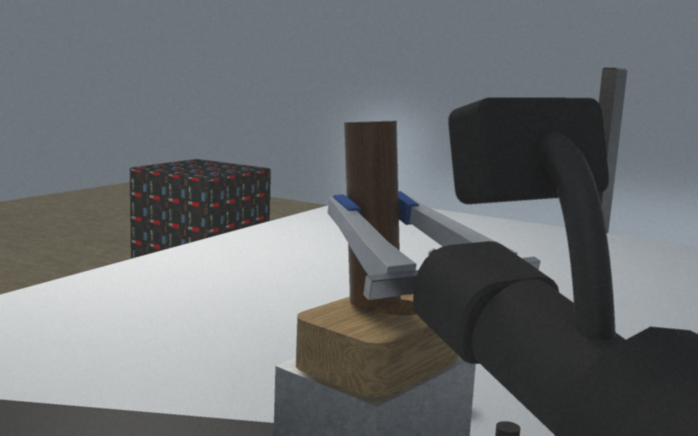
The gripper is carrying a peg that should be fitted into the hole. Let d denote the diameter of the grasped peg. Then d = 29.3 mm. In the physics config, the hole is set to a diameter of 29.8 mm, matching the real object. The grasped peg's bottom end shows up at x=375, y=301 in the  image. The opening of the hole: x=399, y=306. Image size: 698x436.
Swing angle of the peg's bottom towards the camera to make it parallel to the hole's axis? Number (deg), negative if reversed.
-4

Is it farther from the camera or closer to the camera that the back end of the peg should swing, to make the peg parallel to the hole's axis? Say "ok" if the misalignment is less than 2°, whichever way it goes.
Closer

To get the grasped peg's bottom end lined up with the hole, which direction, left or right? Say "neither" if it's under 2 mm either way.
Right

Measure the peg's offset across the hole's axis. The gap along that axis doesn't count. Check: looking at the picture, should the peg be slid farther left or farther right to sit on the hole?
Farther right

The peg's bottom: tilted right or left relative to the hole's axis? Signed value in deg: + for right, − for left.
+5

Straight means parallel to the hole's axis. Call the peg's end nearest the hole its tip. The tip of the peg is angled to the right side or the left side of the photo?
It is angled to the right side.

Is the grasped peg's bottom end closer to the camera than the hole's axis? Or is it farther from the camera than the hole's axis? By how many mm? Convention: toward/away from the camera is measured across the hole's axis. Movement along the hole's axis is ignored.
Closer, 1.8 mm

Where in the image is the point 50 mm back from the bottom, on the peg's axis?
x=372, y=214

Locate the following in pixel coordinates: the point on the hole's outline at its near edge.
x=399, y=315

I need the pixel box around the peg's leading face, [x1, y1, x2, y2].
[349, 295, 401, 307]

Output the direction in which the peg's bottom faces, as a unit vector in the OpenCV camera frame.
[0.03, 0.99, 0.13]

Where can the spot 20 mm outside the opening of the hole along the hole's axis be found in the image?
x=401, y=273

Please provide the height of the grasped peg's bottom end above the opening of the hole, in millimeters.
3.1 mm

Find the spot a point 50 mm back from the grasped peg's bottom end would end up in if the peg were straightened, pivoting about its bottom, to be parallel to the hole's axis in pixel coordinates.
x=380, y=215

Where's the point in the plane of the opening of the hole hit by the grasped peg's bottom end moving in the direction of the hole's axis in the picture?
x=375, y=306
